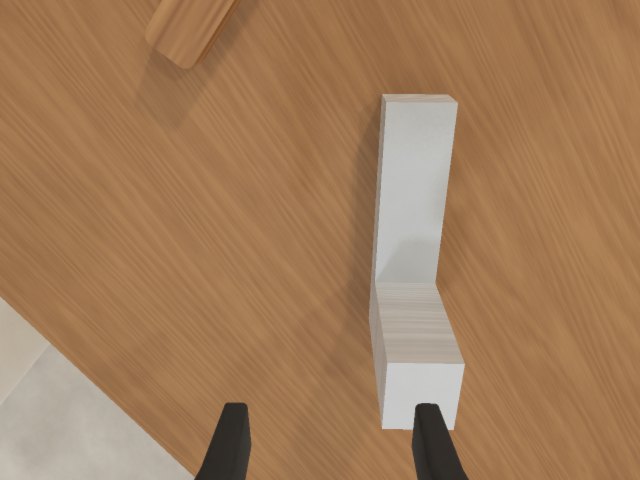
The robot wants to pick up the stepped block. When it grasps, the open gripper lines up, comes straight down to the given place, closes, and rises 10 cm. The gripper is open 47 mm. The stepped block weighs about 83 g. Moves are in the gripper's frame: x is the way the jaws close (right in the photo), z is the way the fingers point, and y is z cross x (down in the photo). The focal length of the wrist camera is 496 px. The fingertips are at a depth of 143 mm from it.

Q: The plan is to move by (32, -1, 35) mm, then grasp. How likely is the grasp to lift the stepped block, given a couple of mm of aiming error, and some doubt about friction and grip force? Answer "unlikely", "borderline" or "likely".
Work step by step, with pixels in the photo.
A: Open fingertips: (355, 347) and (491, 347)
Their height above the table: 65 mm
Way in: clear.
The fingers overlap it by 5 mm from their tips.
Width at the pads: 25 mm
Once gripped, the pads press on it head-on.
Weight: about 83 g
Center of mass: (408, 282), 7 mm horizontally from the middle of where it's gripped
The pads can hold that.
Answer: likely

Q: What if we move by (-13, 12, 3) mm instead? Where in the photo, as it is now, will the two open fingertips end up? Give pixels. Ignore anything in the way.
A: (212, 447) and (367, 448)

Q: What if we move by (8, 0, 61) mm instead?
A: (291, 306) and (410, 306)

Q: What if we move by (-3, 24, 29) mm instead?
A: (258, 412) and (388, 413)
